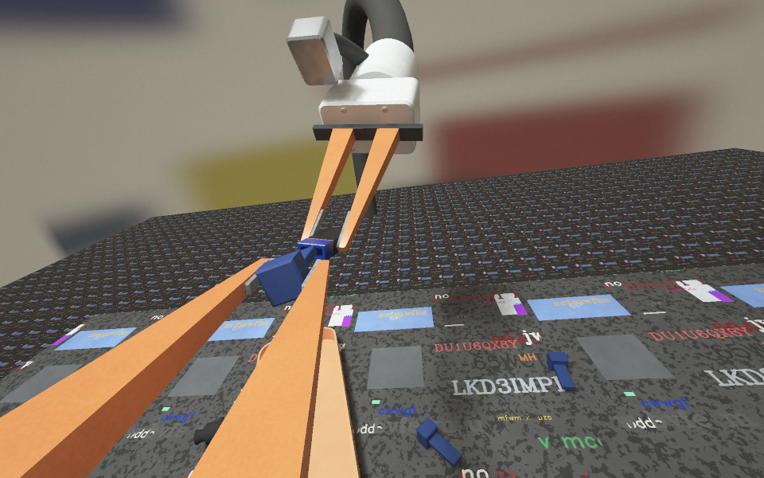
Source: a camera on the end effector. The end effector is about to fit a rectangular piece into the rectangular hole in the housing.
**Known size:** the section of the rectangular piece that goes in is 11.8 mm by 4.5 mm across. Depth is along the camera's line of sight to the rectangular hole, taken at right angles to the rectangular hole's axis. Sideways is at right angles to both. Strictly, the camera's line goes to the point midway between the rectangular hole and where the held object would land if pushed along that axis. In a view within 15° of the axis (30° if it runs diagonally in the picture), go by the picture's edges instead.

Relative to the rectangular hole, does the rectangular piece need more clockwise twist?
Yes.

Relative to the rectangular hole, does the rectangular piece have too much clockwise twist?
No.

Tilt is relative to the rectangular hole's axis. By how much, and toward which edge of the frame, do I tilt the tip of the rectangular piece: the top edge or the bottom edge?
9° toward the bottom edge

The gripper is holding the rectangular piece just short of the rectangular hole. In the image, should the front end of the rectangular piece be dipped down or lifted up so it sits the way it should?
down

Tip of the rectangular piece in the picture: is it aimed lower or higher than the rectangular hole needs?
higher

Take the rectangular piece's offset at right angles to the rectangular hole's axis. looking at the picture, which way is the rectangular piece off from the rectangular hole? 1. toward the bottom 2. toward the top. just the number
2

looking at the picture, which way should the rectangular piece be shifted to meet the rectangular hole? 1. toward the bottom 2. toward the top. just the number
1

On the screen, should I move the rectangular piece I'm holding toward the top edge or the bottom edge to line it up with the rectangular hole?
bottom

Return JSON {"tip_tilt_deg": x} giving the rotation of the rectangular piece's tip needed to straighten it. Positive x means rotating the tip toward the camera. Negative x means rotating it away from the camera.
{"tip_tilt_deg": 11}

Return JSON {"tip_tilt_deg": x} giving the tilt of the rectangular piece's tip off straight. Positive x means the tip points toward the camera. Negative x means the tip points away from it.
{"tip_tilt_deg": -11}

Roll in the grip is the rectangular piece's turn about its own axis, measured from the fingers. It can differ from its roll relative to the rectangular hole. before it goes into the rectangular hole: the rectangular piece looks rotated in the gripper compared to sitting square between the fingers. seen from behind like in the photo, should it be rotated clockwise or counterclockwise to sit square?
clockwise

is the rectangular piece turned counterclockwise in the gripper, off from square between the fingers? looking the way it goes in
yes
